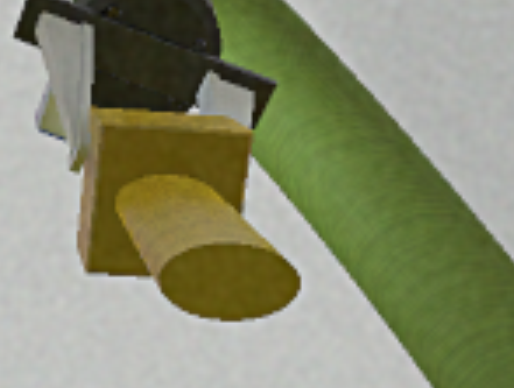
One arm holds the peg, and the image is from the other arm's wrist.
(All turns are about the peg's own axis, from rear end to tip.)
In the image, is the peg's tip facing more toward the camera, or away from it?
toward

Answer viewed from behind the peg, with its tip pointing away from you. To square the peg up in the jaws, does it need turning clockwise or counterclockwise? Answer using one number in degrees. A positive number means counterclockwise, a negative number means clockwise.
16
